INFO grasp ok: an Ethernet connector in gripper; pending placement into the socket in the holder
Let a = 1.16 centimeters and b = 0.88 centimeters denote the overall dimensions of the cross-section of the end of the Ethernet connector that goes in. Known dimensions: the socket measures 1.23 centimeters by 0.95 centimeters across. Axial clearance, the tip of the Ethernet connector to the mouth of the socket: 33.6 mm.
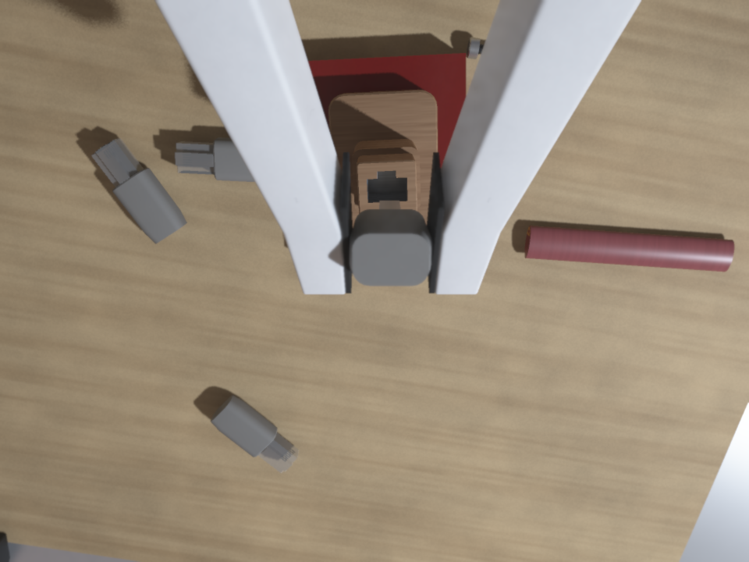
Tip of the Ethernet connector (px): (389, 221)
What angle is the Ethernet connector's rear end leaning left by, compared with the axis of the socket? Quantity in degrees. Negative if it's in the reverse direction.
1
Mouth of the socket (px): (387, 190)
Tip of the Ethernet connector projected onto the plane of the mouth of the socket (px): (387, 196)
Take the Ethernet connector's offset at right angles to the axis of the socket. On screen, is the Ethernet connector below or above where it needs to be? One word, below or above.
below
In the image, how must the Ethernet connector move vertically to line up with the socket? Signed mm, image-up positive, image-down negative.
+1.9 mm
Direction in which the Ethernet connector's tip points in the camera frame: [0.01, -0.27, 0.96]
